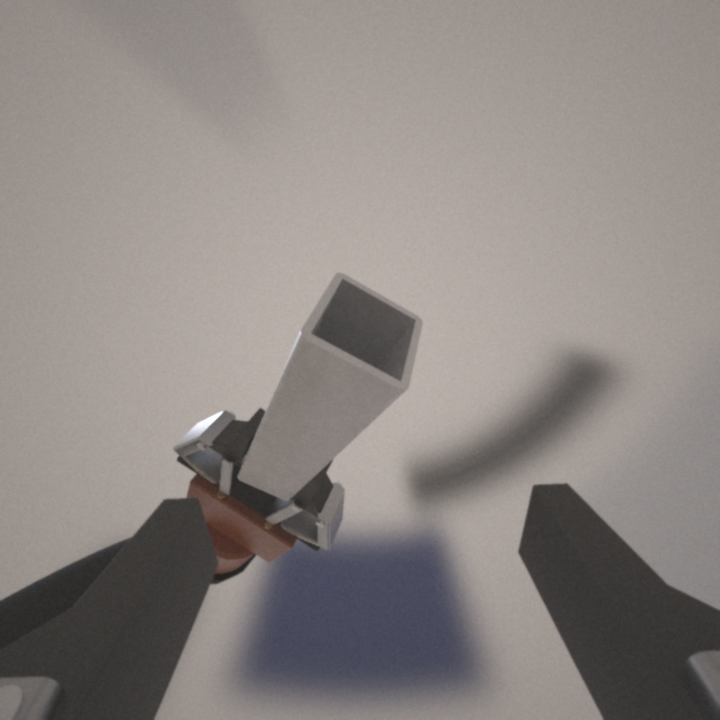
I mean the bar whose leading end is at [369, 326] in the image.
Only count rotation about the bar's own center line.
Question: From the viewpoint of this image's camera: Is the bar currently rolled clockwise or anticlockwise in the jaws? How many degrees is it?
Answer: Anticlockwise, 8.3 degrees
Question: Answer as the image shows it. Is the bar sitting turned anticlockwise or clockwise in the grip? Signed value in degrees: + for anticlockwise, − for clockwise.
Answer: 8.3
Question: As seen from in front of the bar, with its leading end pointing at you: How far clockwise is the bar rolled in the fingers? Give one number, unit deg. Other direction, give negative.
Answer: -8.3
